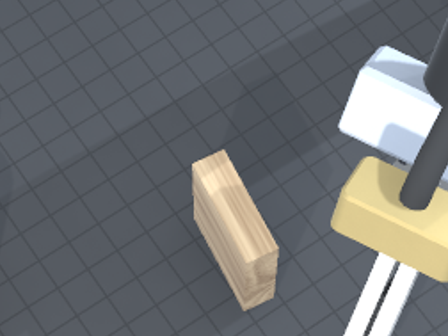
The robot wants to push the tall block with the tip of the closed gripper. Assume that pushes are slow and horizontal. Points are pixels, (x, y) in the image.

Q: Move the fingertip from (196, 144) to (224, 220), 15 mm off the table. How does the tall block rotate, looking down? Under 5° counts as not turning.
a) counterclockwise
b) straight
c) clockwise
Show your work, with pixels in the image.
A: In the image, it goes mostly down.
The center of mass is at (234, 232). Projected to the push's height, it's at (233, 247).
The push's line passes through the center of mass.
Pushing down, through the center of mass, slides it with almost no turn.
Answer: b
